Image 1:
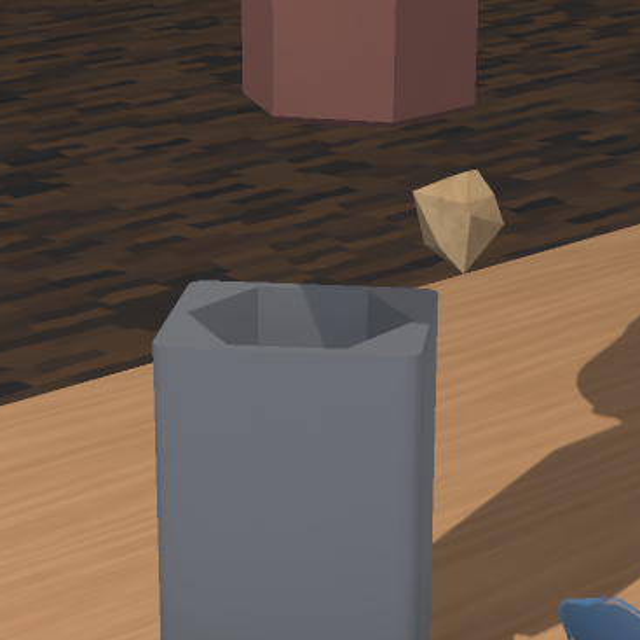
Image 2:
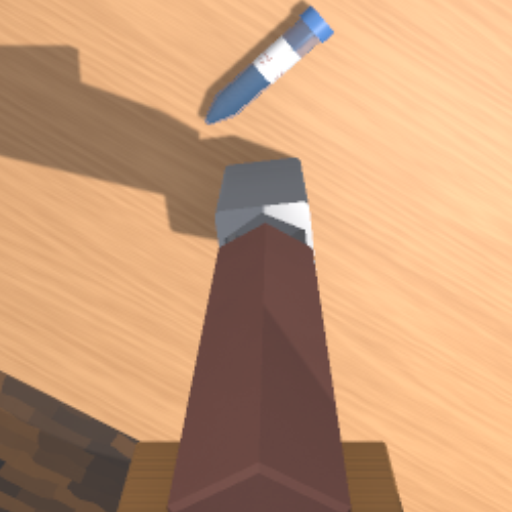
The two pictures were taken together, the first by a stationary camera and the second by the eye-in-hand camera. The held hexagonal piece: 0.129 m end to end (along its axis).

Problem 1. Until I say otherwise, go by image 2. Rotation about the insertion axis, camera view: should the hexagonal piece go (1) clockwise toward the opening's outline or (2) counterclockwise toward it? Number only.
2
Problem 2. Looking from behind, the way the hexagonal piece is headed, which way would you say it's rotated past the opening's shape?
Clockwise.
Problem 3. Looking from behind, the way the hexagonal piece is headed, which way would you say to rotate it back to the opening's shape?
Counterclockwise.
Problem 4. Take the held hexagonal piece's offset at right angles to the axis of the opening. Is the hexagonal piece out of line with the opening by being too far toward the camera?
Yes
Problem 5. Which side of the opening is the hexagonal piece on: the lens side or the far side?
the lens side
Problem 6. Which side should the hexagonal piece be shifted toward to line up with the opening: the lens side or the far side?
the far side
